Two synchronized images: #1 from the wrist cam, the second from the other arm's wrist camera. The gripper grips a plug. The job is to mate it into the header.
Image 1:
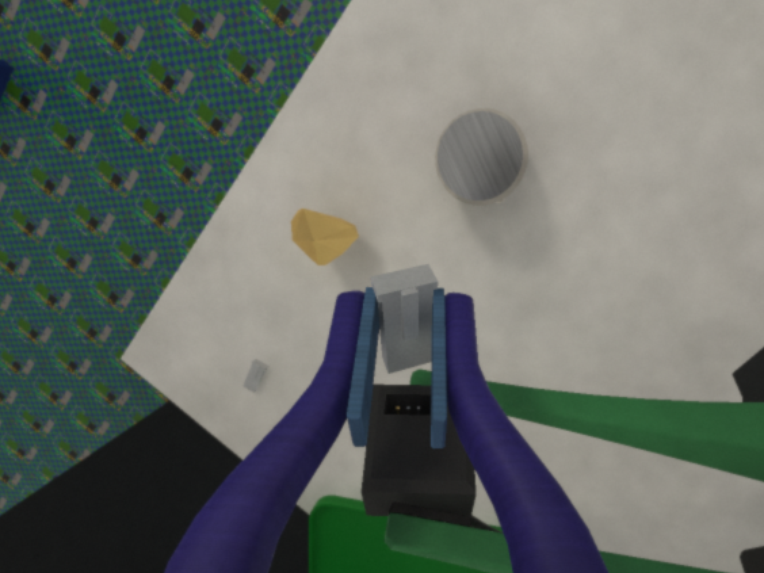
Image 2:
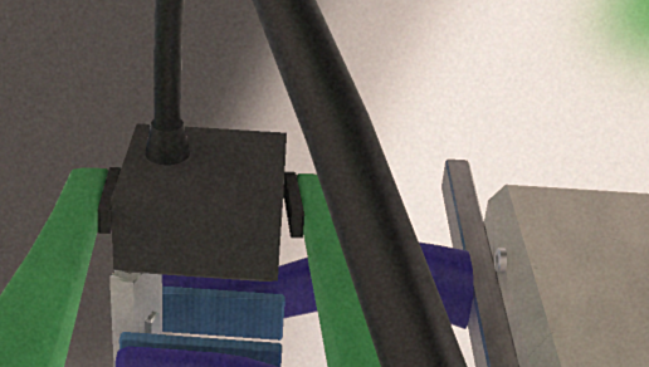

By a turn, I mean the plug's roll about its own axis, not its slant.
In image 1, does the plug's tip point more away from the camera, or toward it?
Away

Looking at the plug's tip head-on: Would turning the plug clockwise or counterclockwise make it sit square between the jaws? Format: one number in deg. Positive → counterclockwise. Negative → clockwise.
20
